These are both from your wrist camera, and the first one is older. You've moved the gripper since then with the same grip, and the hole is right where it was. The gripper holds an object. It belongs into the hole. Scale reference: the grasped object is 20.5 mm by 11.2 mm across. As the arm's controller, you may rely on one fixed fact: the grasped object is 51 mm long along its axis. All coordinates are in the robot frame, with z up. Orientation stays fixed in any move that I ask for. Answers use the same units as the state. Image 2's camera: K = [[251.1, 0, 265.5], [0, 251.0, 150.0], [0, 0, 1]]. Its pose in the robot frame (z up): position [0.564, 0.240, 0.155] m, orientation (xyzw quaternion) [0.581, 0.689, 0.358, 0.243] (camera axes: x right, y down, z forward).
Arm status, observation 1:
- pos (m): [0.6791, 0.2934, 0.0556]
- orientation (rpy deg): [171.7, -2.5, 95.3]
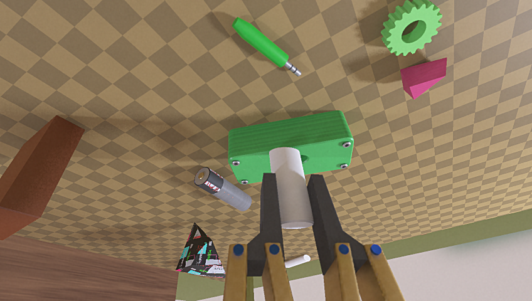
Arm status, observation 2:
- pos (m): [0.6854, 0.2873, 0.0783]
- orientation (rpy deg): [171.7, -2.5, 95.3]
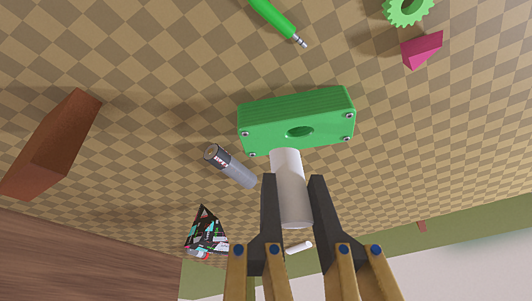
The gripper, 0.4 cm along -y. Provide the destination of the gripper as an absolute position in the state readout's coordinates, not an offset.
[0.6854, 0.2833, 0.0783]

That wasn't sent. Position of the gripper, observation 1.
[0.6791, 0.2934, 0.0556]
